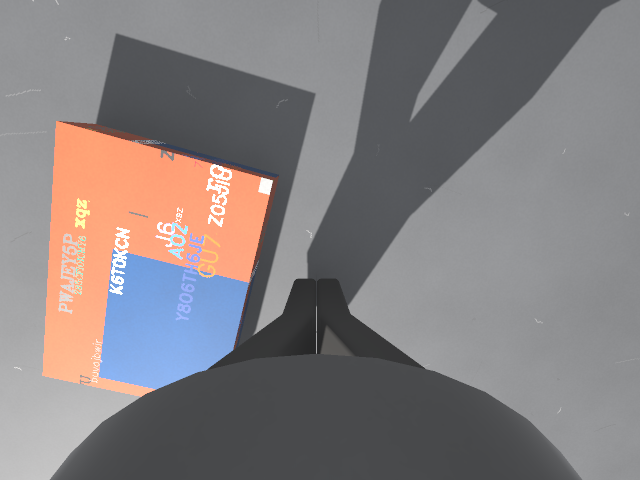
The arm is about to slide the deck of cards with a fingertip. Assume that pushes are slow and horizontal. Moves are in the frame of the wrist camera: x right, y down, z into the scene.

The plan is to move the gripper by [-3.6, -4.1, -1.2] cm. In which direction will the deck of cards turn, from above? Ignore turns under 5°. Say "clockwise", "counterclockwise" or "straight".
counterclockwise
